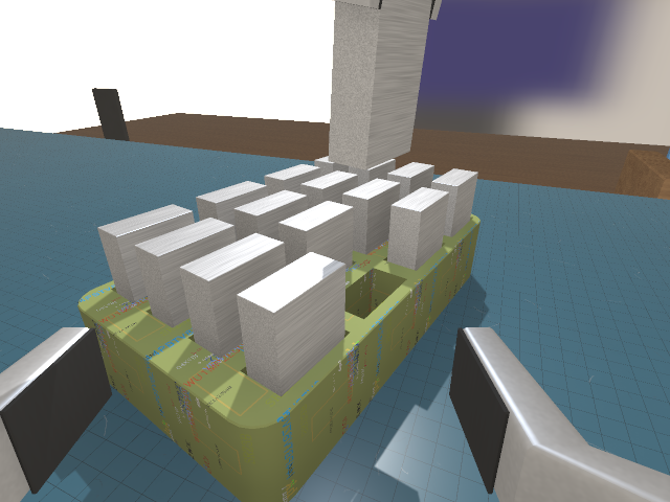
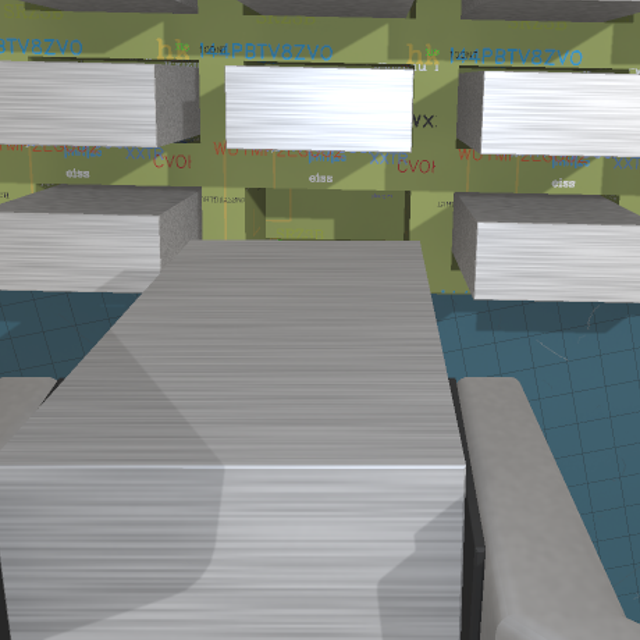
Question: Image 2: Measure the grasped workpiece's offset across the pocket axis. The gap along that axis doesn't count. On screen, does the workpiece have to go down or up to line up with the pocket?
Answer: Down
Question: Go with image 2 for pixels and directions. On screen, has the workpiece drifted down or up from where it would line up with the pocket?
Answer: Up
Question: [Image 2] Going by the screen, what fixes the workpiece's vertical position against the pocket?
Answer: Bring it lower
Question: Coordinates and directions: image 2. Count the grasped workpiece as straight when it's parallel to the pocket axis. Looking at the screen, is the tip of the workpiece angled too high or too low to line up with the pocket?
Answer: Too high
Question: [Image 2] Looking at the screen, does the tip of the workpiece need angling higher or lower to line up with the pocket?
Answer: Lower
